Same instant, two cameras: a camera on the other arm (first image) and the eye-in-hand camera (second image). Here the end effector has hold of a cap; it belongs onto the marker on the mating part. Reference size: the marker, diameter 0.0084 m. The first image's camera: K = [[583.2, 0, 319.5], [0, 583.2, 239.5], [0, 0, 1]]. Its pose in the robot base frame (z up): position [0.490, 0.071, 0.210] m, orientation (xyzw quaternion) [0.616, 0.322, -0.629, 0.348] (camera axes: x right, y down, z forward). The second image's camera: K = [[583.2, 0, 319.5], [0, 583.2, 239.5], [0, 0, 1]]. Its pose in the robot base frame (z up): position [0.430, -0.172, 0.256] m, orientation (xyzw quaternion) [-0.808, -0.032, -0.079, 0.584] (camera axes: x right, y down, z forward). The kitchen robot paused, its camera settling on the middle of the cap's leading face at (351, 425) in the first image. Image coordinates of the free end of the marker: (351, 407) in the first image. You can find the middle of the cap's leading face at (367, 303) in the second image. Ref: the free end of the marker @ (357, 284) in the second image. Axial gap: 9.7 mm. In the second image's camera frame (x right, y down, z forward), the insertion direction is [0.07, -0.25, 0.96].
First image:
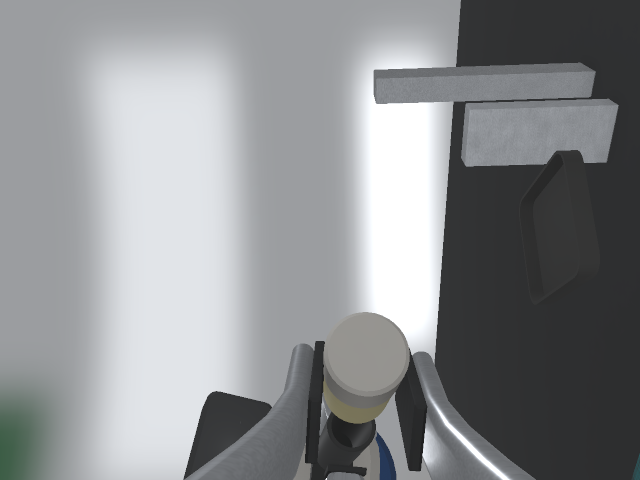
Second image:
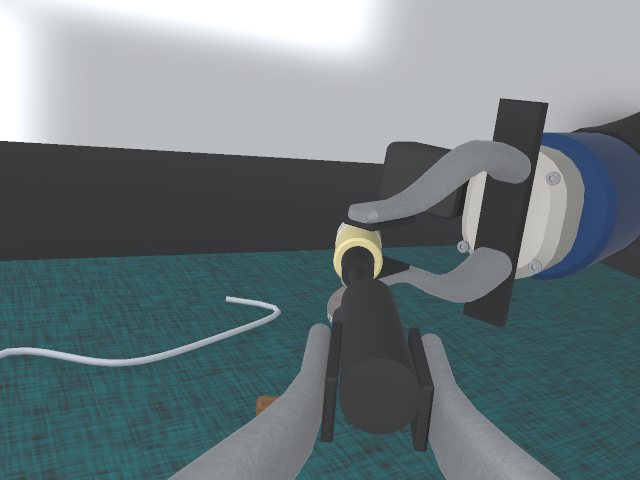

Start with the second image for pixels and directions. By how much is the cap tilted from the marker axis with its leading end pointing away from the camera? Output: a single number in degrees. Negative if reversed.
4
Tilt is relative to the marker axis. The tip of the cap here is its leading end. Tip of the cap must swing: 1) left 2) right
2
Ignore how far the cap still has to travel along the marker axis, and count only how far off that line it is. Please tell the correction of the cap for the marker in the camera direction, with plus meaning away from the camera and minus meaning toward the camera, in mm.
-0.9 mm
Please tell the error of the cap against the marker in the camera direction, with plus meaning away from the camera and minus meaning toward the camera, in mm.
+0.9 mm
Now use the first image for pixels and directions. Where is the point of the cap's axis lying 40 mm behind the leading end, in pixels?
(335, 450)
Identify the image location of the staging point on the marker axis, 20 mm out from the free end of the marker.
(347, 422)
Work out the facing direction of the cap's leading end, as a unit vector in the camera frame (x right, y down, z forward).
[0.07, -0.46, -0.88]
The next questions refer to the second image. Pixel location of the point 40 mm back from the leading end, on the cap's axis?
(379, 389)
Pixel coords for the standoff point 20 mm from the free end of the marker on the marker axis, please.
(356, 318)
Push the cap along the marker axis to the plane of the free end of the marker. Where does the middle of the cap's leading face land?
(367, 288)
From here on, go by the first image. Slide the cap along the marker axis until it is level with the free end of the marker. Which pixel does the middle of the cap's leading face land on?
(354, 418)
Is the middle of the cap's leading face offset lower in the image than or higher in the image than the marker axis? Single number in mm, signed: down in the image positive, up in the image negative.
2.4
